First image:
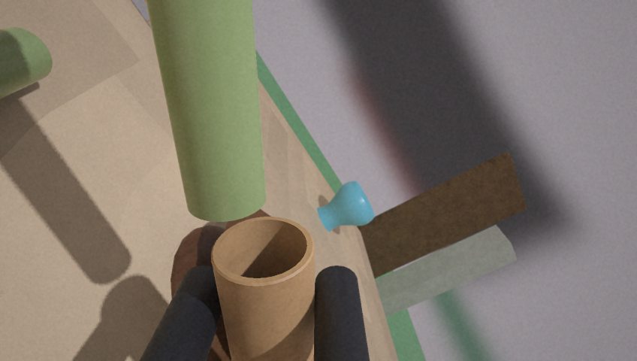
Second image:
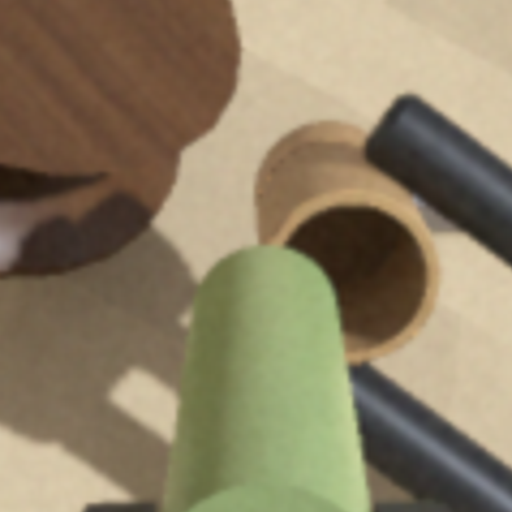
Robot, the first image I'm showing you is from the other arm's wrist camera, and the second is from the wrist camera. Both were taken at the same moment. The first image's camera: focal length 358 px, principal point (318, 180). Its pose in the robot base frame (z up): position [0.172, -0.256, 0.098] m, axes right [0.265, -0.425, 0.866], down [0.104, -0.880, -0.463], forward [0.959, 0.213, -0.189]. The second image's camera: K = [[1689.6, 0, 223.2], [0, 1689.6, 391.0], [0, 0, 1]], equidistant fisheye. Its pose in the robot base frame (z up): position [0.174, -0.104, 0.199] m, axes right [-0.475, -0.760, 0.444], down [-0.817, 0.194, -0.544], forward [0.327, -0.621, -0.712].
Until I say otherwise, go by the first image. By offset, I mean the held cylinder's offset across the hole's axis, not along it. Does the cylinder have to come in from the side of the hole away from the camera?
Yes
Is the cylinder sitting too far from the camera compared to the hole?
Yes
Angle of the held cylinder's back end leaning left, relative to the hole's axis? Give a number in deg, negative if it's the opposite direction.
-0.8
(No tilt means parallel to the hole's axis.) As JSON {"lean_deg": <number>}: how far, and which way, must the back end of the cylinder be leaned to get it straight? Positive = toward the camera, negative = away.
{"lean_deg": 1.6}
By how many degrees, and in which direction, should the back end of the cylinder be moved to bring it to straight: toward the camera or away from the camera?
1.6°, toward the camera
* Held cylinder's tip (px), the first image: (227, 199)
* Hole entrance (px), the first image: (263, 245)
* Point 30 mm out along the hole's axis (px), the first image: (250, 114)
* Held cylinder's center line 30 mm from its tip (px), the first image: (208, 61)
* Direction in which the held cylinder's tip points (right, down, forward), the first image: [-0.01, 0.88, 0.48]
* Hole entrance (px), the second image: (351, 278)
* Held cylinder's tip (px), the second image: (264, 315)
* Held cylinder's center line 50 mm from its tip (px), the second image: (265, 459)
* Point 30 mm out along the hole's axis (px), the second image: (371, 352)
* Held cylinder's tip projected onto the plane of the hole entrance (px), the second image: (263, 299)
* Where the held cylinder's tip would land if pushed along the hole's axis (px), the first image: (231, 225)
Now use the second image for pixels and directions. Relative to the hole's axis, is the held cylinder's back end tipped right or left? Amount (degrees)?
Left, 0.9 degrees
